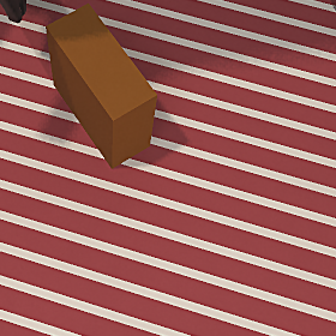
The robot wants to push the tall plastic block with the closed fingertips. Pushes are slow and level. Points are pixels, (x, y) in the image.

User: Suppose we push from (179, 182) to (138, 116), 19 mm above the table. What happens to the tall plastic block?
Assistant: It slides, and turns counterclockwise by about 15° (seen from above).

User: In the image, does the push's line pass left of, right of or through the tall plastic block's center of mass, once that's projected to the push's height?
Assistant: Right of it

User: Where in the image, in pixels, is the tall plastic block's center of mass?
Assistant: (100, 89)

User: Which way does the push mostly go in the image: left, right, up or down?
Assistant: up
